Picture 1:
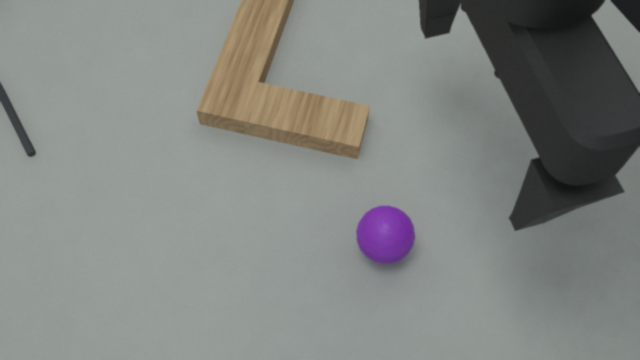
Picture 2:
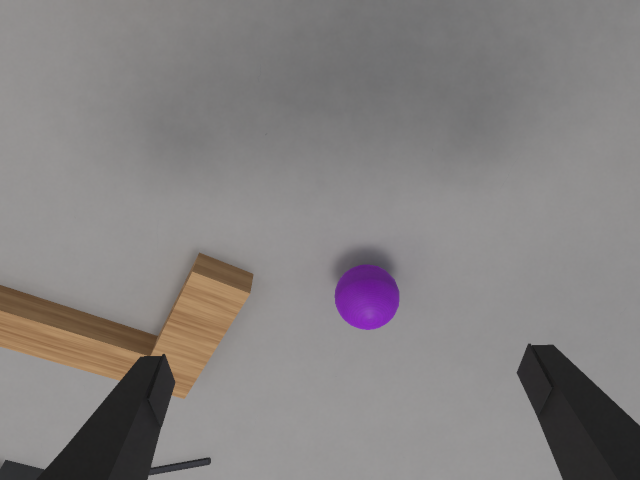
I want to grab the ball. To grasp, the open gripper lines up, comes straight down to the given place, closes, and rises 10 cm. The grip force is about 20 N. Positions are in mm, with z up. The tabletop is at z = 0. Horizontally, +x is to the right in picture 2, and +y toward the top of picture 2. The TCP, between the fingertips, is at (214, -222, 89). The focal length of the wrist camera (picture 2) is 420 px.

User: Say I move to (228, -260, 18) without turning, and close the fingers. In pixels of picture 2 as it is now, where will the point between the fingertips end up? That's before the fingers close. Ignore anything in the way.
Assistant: (363, 293)

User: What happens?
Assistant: It's held firmly, and lifts cleanly.
